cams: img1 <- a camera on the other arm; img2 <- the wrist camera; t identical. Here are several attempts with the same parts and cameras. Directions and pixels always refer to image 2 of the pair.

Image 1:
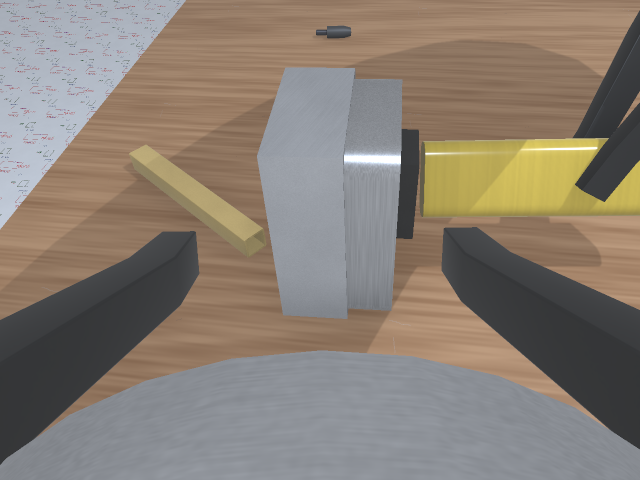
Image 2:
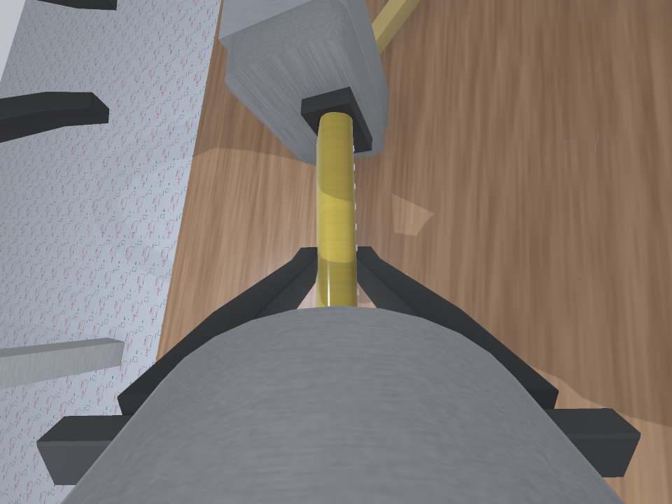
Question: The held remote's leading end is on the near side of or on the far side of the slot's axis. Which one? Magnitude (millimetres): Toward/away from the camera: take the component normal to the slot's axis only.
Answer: 4.6 mm to the near side
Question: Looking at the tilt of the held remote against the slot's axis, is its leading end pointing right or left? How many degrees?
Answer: 4° left
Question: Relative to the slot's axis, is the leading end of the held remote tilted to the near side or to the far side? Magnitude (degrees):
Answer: 1° to the far side

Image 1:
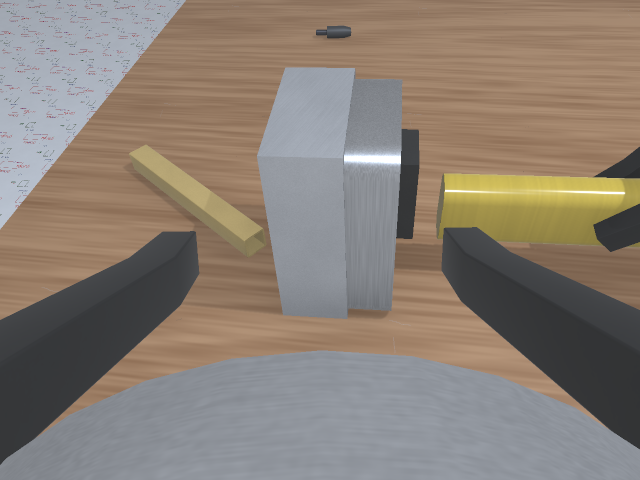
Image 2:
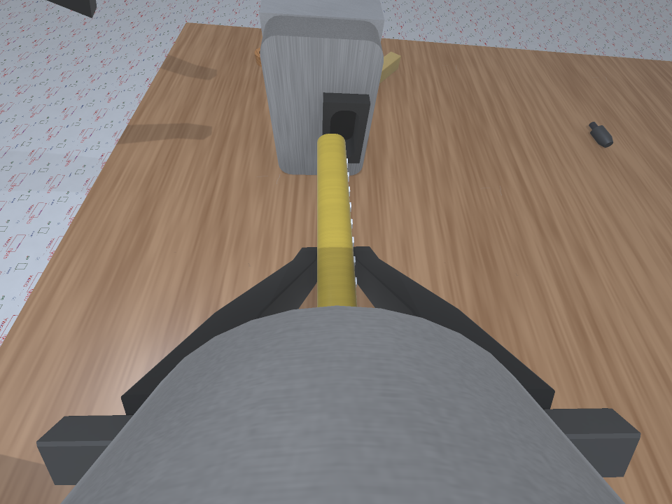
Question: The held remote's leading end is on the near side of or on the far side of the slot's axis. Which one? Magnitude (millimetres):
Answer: 6.1 mm to the far side
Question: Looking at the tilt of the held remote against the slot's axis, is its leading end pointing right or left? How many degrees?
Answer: 0°
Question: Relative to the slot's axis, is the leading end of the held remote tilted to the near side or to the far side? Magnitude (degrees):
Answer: 0°

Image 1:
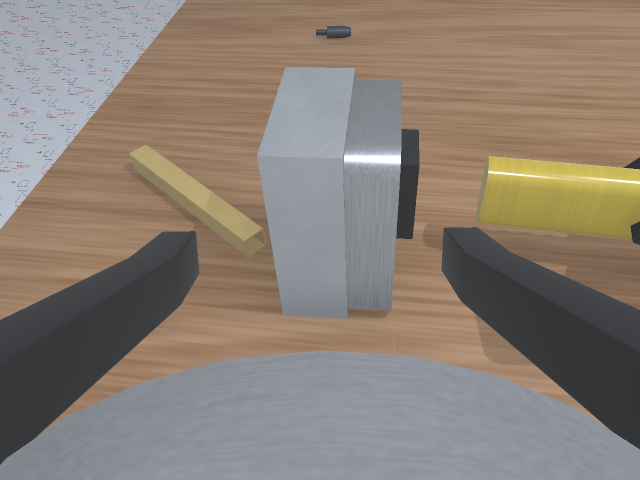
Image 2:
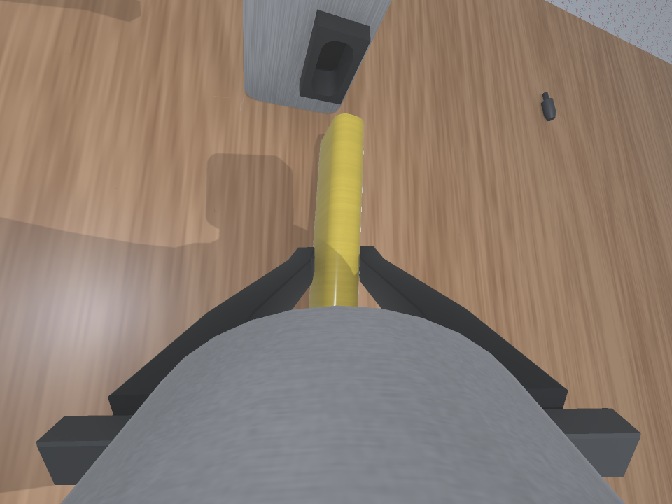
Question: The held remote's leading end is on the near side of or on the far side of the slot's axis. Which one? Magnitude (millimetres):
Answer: 10.7 mm to the far side
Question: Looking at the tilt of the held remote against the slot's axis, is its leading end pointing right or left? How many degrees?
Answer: 5° right
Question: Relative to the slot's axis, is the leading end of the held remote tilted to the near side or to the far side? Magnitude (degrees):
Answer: 1° to the far side

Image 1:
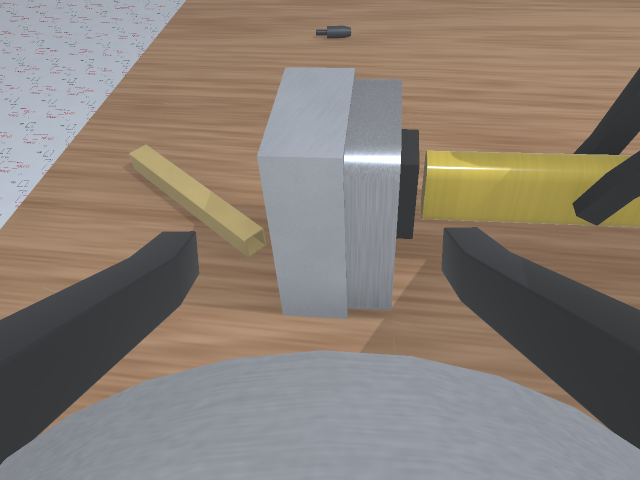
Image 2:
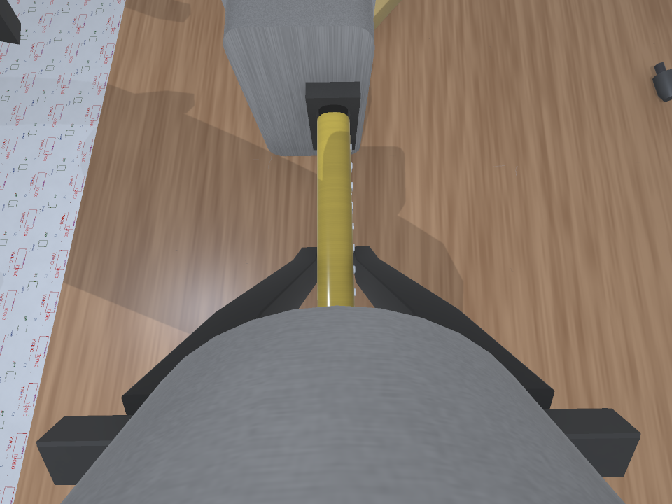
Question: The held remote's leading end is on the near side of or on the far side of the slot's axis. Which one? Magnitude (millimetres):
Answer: 0.0 mm
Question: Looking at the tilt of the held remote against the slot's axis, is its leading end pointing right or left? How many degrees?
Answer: 0°
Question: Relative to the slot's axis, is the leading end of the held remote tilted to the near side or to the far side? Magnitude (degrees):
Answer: 0°

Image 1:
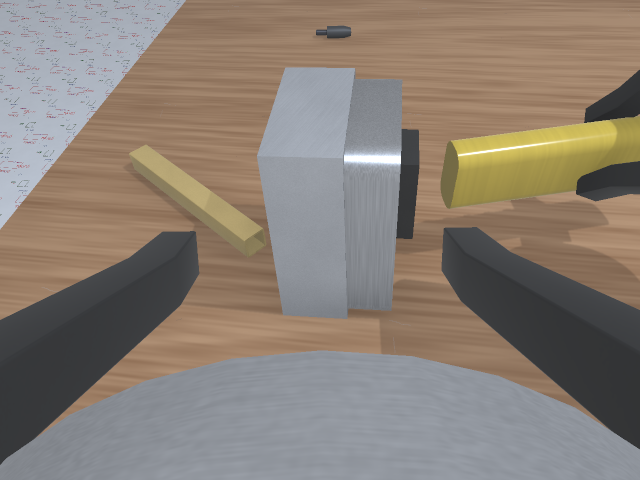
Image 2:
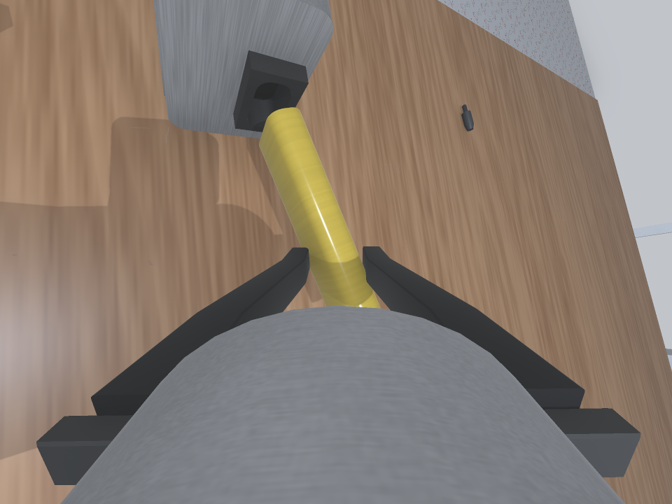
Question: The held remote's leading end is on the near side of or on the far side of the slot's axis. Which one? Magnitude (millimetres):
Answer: 4.7 mm to the near side
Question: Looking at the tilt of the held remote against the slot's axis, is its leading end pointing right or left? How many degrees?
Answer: 14° left
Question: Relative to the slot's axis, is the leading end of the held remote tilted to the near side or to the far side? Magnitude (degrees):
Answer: 6° to the near side

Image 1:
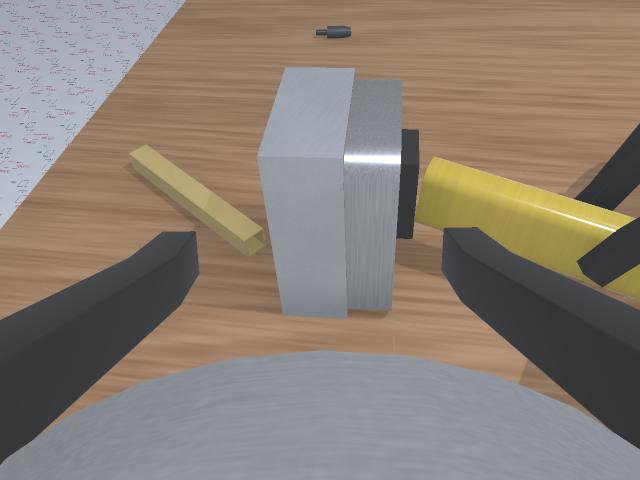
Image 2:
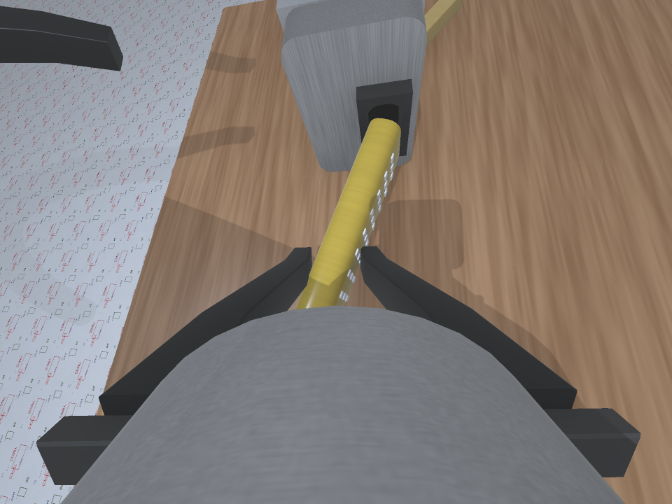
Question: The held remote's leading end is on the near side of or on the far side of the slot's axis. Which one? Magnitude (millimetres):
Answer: 3.2 mm to the far side
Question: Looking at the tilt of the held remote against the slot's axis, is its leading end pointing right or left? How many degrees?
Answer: 21° right
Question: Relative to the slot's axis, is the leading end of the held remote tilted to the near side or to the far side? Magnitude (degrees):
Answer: 4° to the near side
